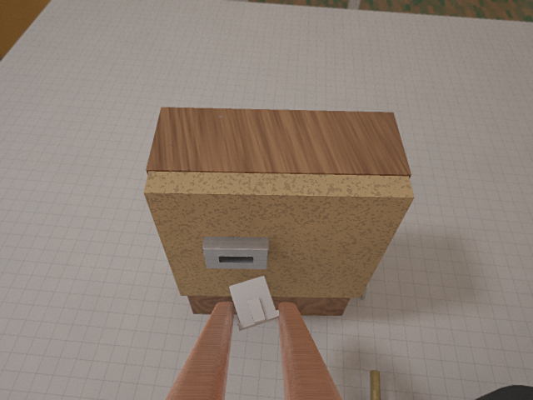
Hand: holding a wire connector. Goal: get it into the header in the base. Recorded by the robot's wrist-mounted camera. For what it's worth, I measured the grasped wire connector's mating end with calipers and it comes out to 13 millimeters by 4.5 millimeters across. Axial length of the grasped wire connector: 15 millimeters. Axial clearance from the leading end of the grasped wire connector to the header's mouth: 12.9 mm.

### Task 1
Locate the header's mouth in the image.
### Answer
[236, 259]
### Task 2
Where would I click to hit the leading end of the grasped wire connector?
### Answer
[246, 282]
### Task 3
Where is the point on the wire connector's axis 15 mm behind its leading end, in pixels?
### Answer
[259, 323]
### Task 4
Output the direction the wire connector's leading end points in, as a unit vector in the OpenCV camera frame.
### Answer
[-0.32, -0.86, 0.40]
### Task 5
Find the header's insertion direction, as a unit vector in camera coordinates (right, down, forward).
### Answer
[0.00, -0.80, 0.60]
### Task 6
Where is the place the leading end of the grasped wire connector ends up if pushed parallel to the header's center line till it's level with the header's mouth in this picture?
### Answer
[247, 250]
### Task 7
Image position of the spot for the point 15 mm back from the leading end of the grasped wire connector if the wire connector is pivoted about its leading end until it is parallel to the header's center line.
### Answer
[245, 323]
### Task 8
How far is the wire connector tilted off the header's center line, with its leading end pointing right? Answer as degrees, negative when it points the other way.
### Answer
-19
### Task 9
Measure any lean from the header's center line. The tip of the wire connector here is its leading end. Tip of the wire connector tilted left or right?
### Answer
Left
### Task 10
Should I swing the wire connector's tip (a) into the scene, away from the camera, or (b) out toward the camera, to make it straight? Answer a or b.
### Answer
a
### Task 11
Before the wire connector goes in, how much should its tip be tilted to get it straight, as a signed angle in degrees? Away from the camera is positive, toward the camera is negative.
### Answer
+11°
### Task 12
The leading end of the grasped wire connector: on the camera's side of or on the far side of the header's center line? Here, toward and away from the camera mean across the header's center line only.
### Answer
camera's side
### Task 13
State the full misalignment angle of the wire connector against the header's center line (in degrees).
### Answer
22°
